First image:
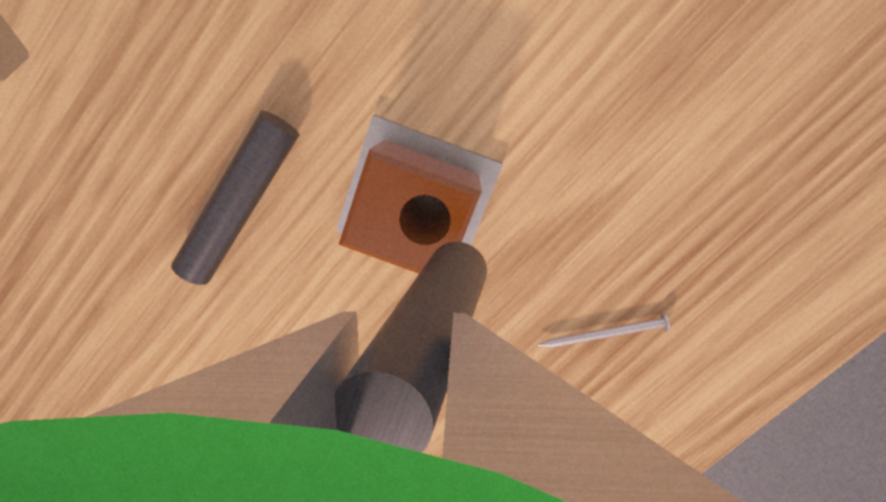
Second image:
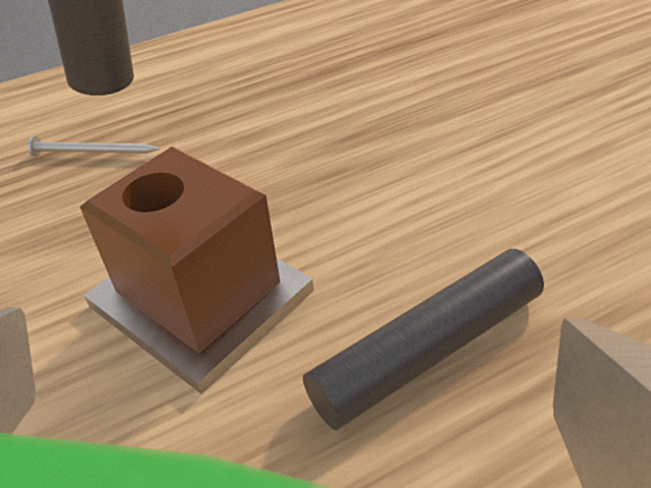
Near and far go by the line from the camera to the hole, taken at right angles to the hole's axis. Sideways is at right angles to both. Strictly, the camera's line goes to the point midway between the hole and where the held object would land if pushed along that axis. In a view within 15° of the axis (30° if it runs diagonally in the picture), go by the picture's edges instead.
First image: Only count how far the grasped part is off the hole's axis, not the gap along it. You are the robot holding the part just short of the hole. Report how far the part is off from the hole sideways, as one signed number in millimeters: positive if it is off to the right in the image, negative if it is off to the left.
+11.5 mm
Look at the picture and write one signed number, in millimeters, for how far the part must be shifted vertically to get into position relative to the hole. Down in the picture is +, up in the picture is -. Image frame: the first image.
-7.2 mm
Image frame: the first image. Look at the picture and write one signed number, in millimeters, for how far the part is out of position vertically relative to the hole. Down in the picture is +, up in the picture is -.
+7.2 mm
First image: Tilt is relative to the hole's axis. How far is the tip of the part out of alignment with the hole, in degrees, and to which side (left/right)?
9 degrees, right
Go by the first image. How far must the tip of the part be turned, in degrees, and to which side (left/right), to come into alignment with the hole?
9 degrees, left
